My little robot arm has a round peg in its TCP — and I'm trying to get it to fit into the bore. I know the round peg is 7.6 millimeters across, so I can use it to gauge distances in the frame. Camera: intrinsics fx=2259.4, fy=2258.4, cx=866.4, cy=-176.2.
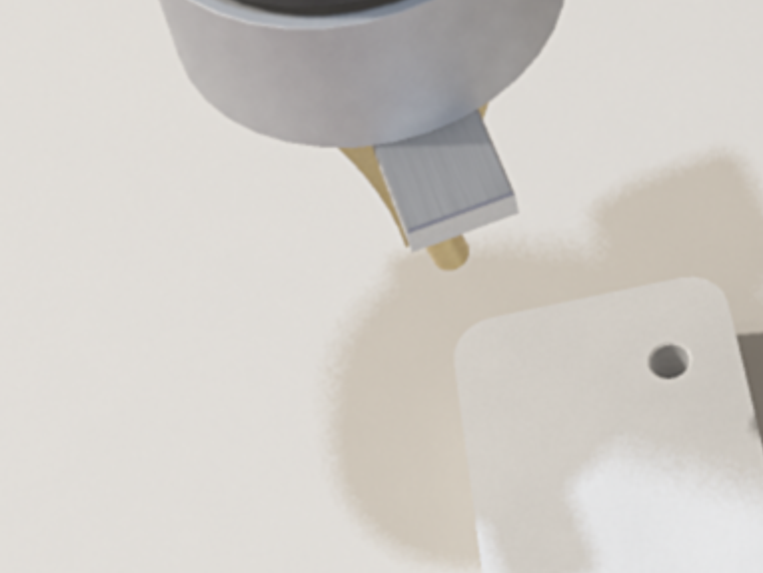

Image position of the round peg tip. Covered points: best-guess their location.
(452, 255)
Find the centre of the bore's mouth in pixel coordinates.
(669, 360)
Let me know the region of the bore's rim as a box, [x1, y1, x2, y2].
[650, 343, 689, 377]
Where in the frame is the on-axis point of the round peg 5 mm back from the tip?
(446, 245)
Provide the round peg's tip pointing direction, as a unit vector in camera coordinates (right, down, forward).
[0.09, 0.58, 0.81]
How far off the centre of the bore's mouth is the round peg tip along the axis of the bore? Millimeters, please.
70.4 mm
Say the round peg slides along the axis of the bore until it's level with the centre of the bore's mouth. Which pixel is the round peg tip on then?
(495, 437)
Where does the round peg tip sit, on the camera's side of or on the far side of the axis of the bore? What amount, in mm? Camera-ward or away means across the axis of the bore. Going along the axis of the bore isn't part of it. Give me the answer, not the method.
Camera's side, 9.9 mm
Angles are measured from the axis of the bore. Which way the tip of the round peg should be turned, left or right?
It should be turned to the left.
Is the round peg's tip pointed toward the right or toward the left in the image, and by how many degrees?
Toward the right, 7°
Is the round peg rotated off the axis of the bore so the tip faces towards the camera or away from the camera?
Away
